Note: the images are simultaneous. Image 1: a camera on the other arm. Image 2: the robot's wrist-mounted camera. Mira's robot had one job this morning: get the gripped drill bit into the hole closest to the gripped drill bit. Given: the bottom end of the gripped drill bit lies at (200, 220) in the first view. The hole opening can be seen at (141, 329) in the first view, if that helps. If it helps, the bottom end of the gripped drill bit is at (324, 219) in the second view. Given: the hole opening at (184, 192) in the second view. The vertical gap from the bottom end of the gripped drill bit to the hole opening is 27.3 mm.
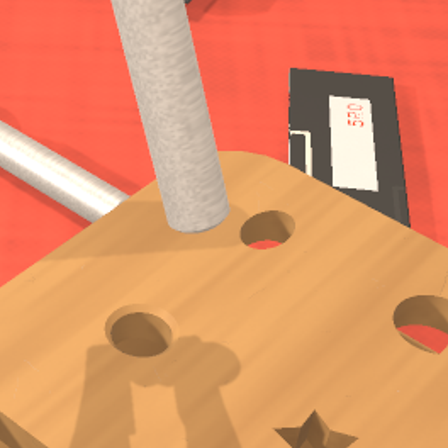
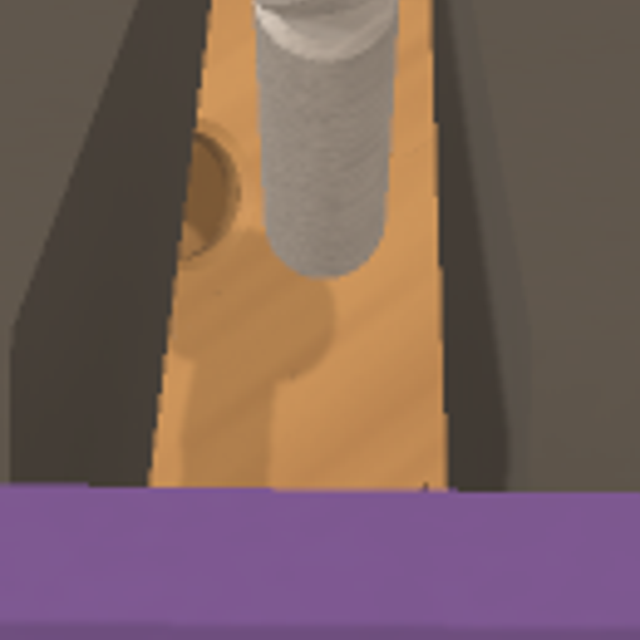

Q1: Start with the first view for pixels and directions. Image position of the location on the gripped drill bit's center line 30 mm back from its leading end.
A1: (158, 46)
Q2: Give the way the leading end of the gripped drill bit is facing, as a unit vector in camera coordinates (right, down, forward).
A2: [0.26, 0.81, 0.52]
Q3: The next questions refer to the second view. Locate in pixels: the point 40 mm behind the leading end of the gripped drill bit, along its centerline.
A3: (326, 27)
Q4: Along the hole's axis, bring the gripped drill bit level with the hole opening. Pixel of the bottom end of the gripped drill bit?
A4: (255, 231)
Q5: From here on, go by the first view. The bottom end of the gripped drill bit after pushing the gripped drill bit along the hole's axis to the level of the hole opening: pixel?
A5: (184, 336)
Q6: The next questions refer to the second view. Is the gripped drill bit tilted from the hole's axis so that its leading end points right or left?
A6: Right
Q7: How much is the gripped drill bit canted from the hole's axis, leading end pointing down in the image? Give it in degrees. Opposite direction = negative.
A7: 16
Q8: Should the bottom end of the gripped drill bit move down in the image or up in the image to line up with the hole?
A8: Up
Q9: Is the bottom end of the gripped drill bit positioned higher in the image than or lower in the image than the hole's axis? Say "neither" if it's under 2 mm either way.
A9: Lower
